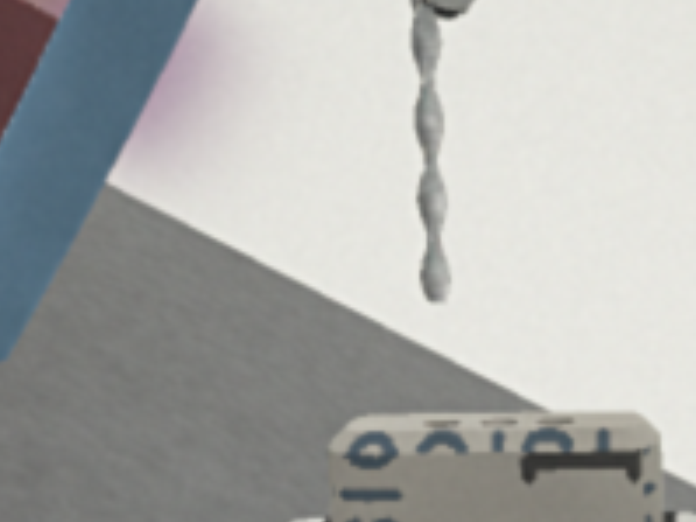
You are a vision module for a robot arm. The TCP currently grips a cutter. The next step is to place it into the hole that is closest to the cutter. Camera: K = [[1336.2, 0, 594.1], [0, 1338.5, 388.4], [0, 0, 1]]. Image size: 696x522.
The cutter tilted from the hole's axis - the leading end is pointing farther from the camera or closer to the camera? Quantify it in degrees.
0°
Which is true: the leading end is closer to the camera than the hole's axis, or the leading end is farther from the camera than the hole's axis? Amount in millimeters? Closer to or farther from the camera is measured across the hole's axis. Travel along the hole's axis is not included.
0.0 mm
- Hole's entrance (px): (442, 423)
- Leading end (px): (436, 301)
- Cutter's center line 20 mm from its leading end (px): (429, 119)
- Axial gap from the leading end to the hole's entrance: 13.9 mm
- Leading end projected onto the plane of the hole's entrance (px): (441, 423)
